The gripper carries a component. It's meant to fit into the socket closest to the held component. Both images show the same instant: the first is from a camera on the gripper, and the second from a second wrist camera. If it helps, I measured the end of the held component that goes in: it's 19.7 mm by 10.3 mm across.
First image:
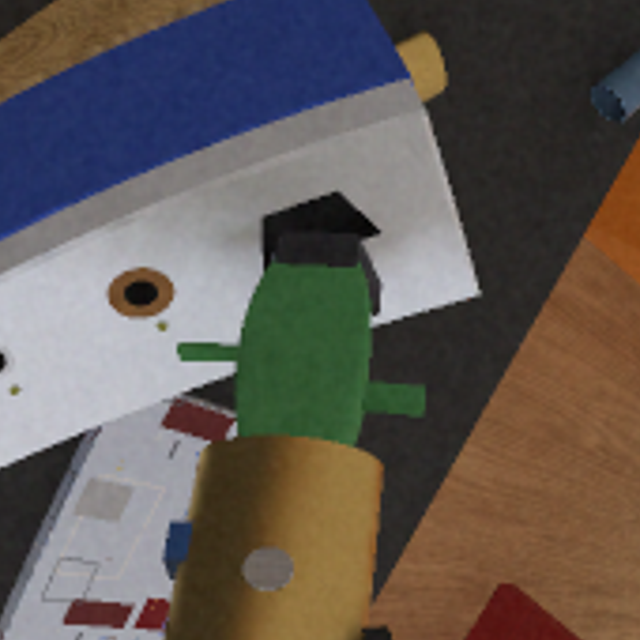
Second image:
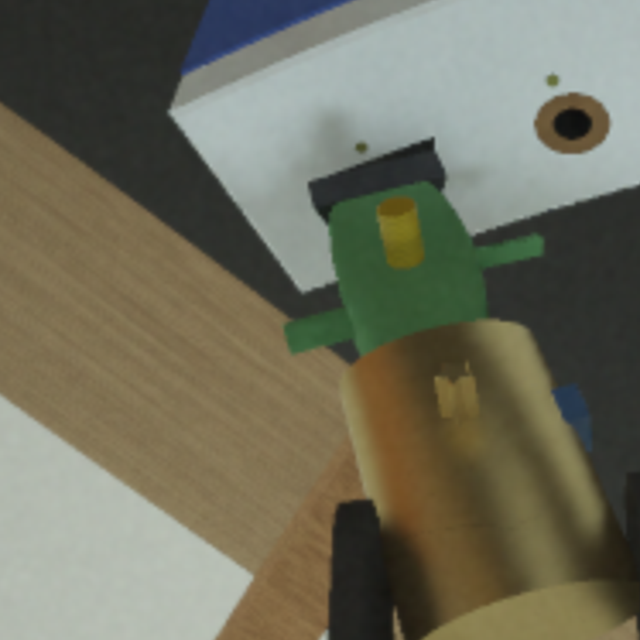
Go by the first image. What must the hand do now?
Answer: Swing the component's back end 15° right, pivoting on its tip. Turn it 17° counterclockwise, as seen from its back end. Shift the component 2.4 mm toward the camera. Then guide it straight in.
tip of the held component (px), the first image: (321, 254)
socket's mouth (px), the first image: (311, 228)
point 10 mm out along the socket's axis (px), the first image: (321, 263)
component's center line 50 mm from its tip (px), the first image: (284, 500)
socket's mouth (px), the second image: (386, 186)
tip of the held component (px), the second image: (376, 191)
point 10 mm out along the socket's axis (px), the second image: (382, 224)
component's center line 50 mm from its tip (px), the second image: (449, 397)
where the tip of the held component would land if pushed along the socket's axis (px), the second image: (378, 175)
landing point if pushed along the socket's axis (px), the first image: (317, 239)
